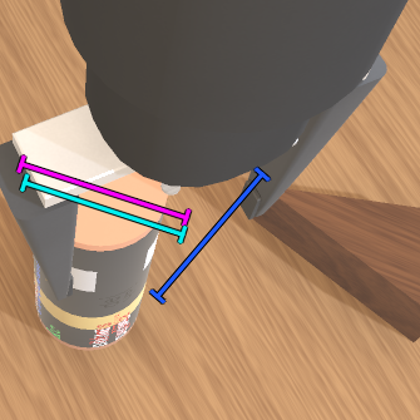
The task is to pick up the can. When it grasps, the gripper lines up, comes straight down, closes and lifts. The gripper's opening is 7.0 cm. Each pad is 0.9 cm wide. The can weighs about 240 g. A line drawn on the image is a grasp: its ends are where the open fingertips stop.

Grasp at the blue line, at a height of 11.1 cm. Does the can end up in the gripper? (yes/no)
no
